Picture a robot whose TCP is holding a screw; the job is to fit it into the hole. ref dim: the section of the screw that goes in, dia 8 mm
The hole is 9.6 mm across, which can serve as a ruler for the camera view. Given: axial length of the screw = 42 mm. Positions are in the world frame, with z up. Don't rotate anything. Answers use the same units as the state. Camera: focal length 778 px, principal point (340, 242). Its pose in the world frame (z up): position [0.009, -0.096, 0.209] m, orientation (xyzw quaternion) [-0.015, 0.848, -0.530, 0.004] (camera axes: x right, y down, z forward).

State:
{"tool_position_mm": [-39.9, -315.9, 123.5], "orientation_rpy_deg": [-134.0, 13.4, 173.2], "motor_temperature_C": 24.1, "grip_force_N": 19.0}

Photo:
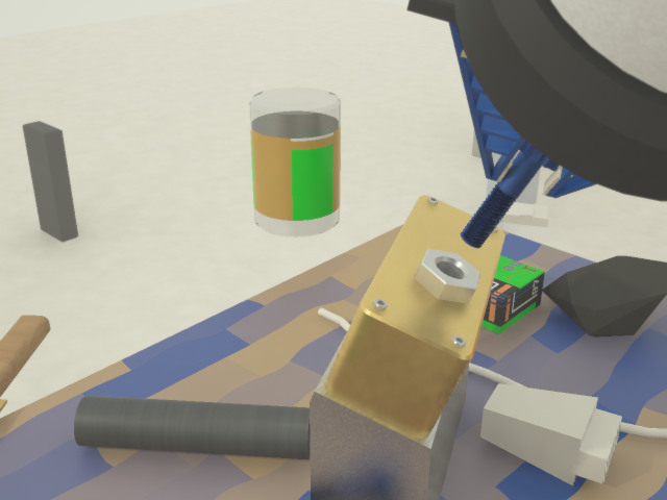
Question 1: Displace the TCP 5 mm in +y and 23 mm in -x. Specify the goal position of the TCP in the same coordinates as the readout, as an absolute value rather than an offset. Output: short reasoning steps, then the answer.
Now at [-39.9, -315.9, 123.5]
Move by [-23.0, 5.0, 0.0]
x: -39.9 - 23.0 = -62.9
y: -315.9 + 5.0 = -310.9
z: 123.5 + 0.0 = 123.5
Answer: [-62.9, -310.9, 123.5]
